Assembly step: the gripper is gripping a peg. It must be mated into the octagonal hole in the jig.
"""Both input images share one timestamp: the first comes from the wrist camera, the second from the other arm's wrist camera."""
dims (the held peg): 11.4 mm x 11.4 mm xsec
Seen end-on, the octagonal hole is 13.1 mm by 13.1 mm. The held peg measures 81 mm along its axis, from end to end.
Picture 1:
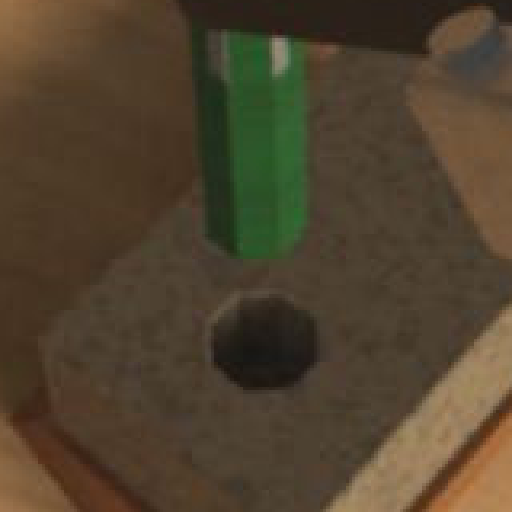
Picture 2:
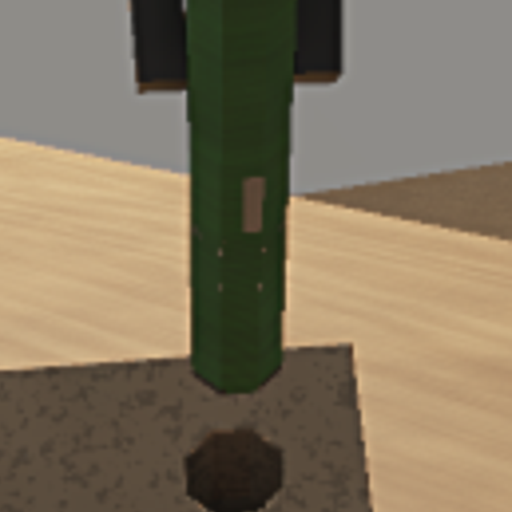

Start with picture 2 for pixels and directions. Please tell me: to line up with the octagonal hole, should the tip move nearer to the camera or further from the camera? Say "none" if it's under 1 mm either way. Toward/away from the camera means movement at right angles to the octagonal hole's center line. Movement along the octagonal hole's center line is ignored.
none
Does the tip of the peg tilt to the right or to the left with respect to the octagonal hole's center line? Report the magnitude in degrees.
0°
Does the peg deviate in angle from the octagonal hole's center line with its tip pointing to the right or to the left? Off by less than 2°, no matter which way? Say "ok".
ok
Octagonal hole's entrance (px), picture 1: (262, 340)
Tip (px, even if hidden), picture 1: (255, 220)
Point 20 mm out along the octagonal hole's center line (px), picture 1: (257, 252)
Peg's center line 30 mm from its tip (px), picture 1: (246, 57)
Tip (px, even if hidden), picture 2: (236, 360)
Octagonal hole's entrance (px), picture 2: (234, 471)
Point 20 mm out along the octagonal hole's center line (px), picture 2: (235, 388)
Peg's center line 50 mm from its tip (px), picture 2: (239, 102)
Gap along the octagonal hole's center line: 26.5 mm
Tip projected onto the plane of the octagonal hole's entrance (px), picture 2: (234, 472)
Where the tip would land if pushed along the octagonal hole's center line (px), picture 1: (262, 340)
